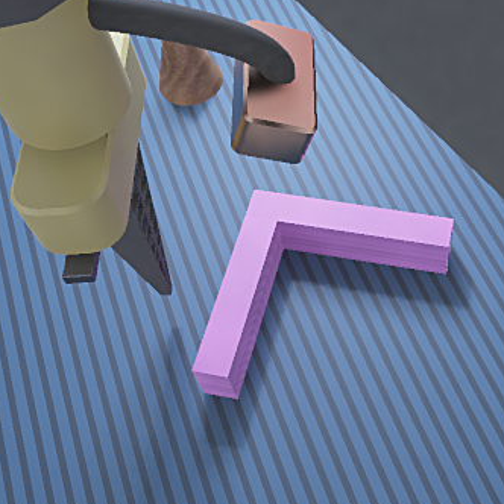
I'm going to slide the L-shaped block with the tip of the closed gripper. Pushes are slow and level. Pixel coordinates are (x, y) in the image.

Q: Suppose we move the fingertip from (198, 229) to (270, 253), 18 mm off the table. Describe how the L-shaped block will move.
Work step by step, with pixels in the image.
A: In the image, it goes mostly right.
The center of mass is at (302, 263).
The push's line passes through the center of mass.
Pushing right, through the center of mass, slides it with almost no turn.
Answer: It slides along with almost no turn.
